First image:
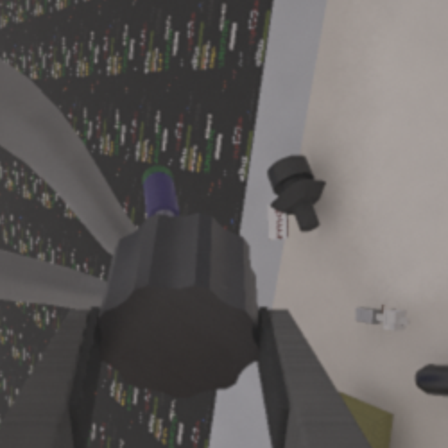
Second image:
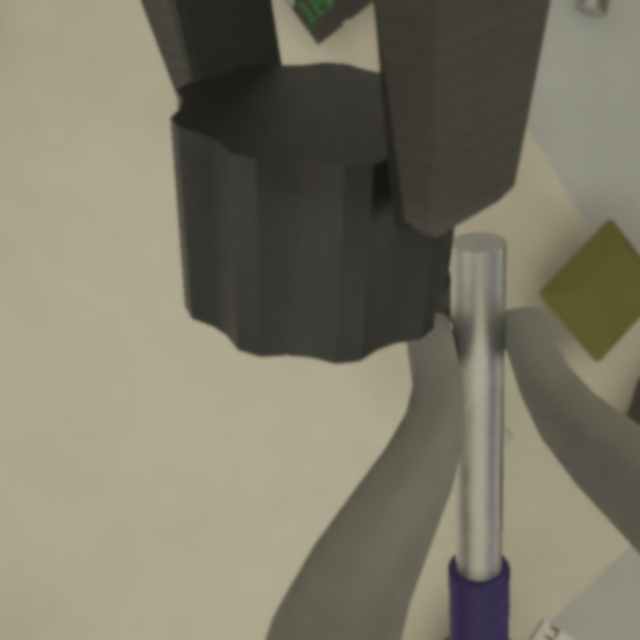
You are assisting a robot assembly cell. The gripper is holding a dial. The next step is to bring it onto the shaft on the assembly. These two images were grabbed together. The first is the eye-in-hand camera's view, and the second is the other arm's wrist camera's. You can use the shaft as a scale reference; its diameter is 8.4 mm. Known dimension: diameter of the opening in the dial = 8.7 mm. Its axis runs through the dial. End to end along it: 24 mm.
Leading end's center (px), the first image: (183, 270)
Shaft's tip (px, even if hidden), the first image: (183, 352)
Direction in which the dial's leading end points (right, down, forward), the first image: [0.06, -0.64, 0.77]
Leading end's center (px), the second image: (316, 290)
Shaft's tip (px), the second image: (478, 242)
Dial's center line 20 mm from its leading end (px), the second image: (319, 138)
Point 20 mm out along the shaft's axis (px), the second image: (477, 105)
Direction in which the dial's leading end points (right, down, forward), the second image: [-0.06, 0.81, 0.58]
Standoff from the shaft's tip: 3.0 mm
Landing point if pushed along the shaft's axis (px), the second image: (318, 311)
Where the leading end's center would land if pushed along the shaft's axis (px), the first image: (182, 262)

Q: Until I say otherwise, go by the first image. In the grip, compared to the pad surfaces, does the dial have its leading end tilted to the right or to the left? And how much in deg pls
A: Right, 3.5°

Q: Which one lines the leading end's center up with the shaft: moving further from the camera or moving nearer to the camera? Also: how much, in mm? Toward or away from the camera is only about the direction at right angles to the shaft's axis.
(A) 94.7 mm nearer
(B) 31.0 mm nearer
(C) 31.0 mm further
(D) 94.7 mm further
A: C

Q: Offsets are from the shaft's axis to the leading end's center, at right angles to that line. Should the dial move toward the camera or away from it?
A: away
